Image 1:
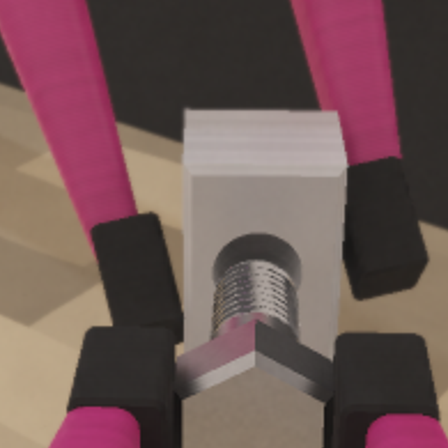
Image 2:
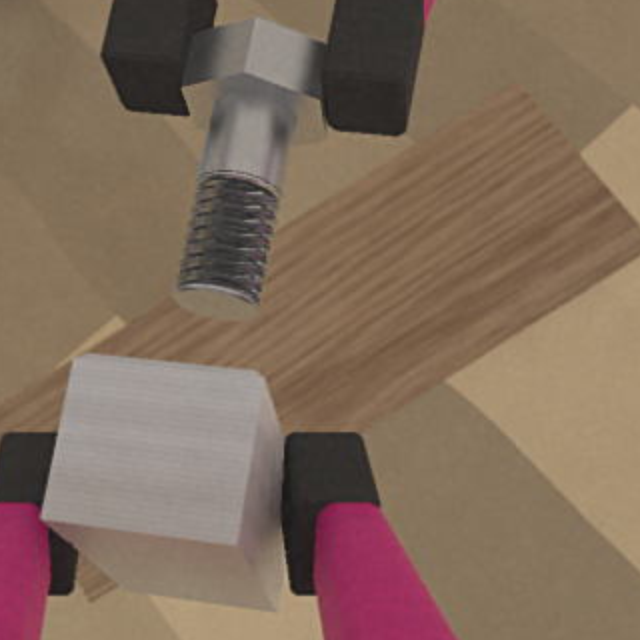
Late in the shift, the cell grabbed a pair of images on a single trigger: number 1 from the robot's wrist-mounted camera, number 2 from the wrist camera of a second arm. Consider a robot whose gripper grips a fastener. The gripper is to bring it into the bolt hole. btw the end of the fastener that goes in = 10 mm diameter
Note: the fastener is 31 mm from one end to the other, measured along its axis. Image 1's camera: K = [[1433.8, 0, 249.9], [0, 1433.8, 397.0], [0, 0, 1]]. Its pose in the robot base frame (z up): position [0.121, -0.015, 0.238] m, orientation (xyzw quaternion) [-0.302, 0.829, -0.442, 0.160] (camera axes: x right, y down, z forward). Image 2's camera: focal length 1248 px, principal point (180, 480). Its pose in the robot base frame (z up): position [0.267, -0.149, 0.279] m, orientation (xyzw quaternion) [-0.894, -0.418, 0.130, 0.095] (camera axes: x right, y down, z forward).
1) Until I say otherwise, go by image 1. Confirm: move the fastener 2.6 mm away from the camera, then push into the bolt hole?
Not yet. Swing the fastener's rear end 3 degrees away from the camera, pivoting on its leading end. Then make that move, and guide it straight in.
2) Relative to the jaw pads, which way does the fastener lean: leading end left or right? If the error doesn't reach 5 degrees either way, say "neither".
neither
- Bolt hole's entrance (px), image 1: (257, 273)
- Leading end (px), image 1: (255, 297)
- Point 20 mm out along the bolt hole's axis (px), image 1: (262, 358)
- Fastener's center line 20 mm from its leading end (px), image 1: (254, 382)
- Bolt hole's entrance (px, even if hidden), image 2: (198, 404)
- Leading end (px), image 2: (215, 305)
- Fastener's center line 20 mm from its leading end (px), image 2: (249, 139)
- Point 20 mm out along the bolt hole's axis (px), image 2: (228, 238)
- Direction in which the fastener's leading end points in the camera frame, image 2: [-0.20, 0.96, -0.18]
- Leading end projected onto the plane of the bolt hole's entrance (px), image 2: (199, 397)
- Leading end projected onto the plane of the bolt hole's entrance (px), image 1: (253, 254)
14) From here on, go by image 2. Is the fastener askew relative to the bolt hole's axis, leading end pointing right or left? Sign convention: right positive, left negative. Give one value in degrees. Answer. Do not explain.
-1
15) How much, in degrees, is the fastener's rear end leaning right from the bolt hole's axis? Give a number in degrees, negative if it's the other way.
1
